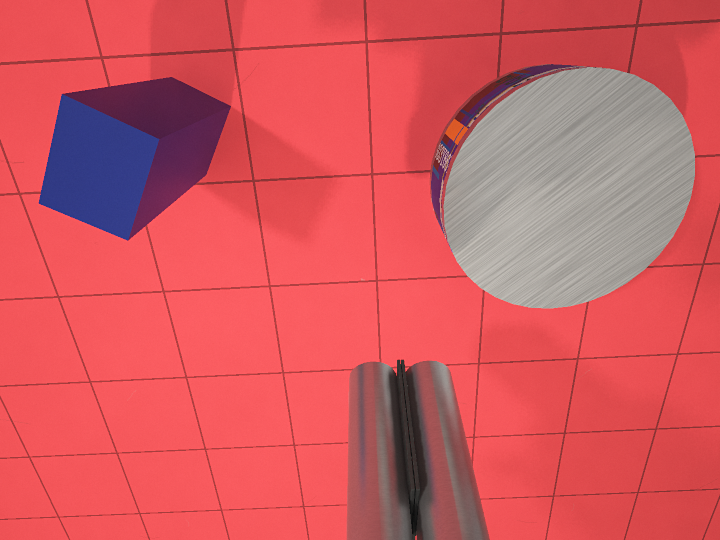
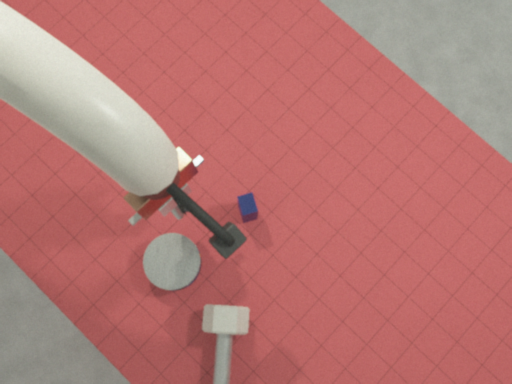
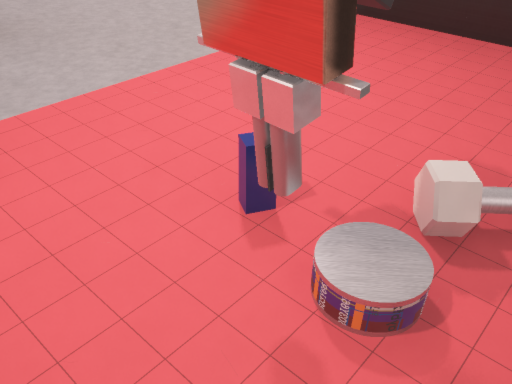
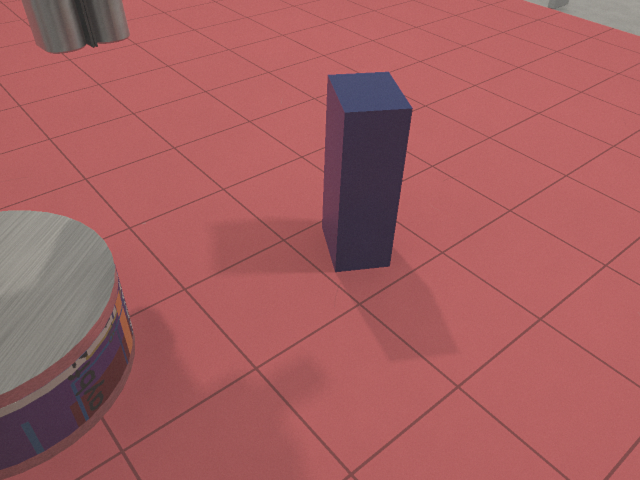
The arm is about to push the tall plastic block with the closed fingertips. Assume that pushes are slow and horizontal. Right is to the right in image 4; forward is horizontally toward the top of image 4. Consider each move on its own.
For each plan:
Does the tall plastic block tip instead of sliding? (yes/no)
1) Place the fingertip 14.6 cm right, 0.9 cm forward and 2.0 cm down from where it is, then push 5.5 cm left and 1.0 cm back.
yes
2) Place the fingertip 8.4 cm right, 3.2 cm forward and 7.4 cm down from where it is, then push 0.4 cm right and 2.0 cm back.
no
